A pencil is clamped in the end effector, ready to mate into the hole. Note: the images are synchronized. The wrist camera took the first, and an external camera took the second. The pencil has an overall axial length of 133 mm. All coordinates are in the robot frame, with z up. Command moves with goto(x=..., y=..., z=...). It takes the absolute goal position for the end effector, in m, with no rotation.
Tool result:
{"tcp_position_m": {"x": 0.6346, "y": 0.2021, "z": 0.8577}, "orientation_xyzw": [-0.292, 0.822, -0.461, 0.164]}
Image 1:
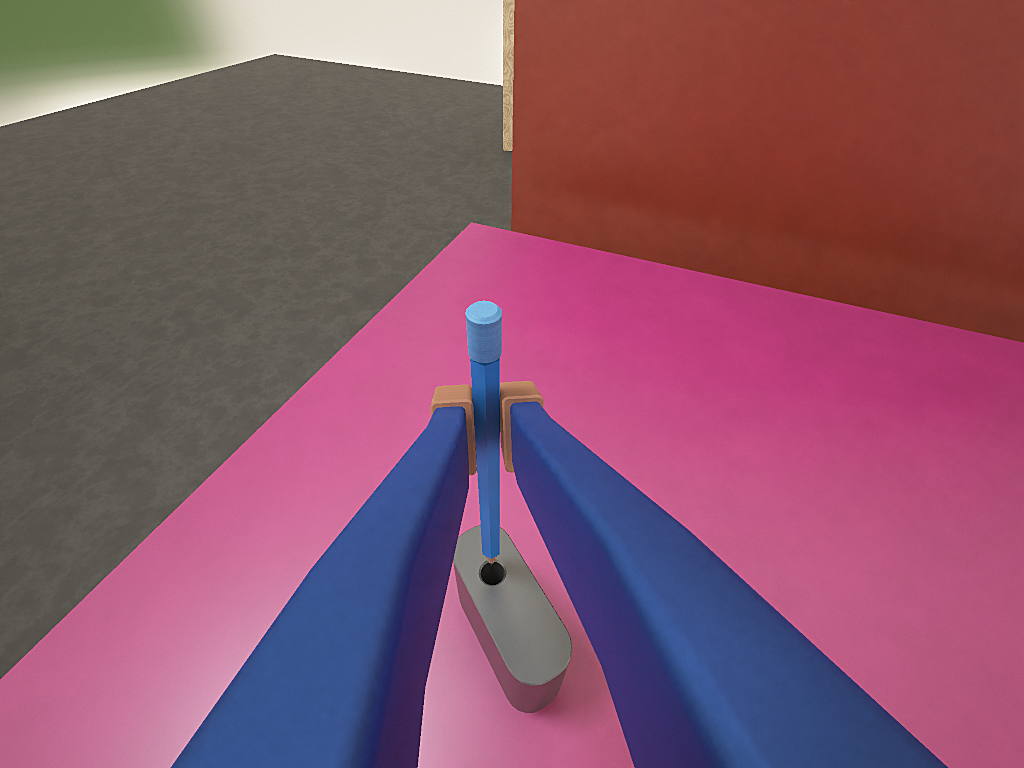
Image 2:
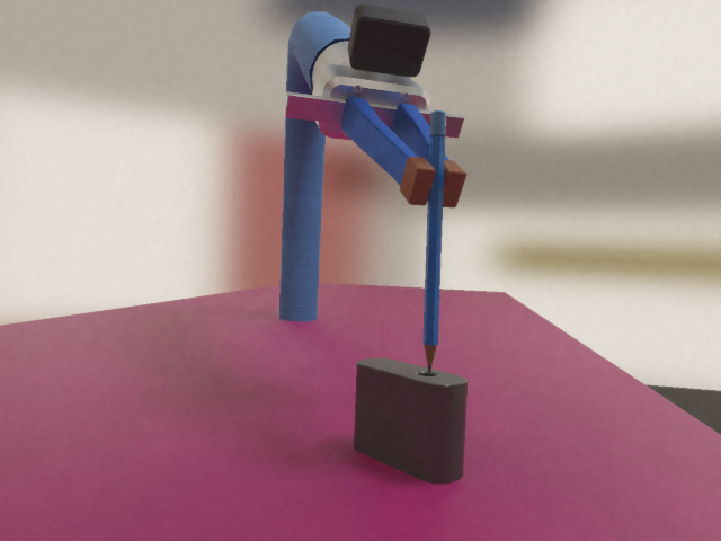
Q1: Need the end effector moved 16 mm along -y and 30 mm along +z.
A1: goto(x=0.6346, y=0.1861, z=0.8877)
